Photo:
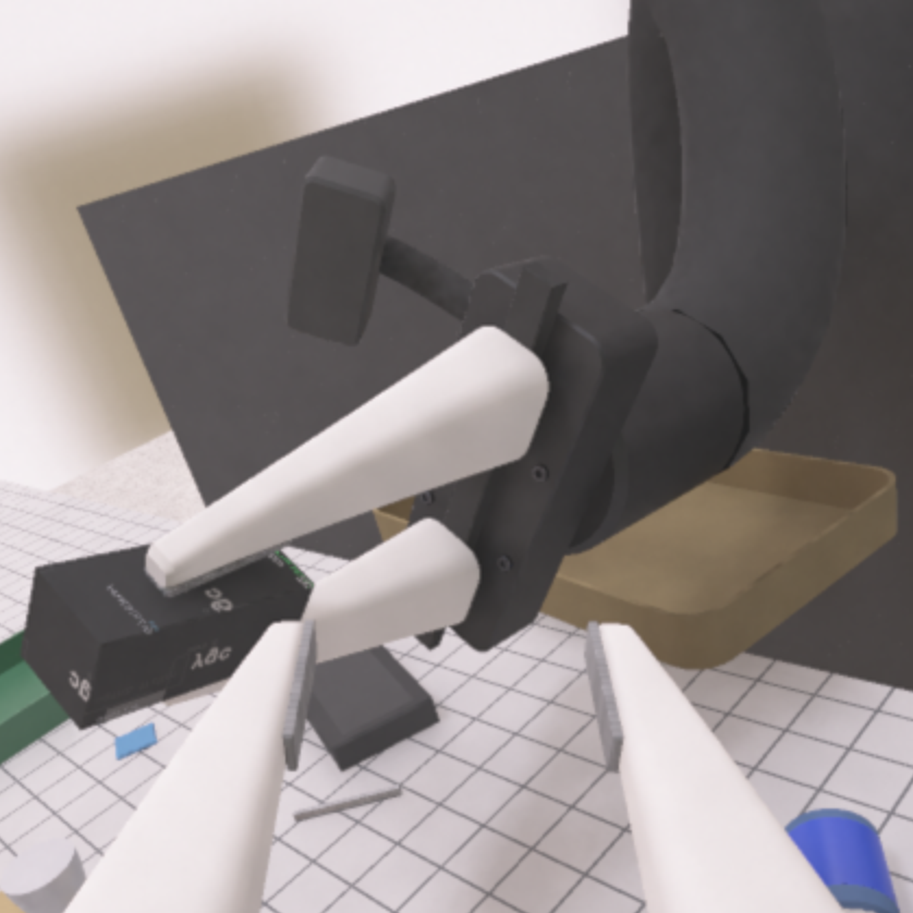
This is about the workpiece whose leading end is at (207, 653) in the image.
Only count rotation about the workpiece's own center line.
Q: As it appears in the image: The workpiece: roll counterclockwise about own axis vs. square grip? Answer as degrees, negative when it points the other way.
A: -13
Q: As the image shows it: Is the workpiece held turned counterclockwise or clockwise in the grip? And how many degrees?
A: Clockwise, 13°
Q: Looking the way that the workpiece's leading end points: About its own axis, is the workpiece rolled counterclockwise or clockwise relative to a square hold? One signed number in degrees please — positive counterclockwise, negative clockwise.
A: +13
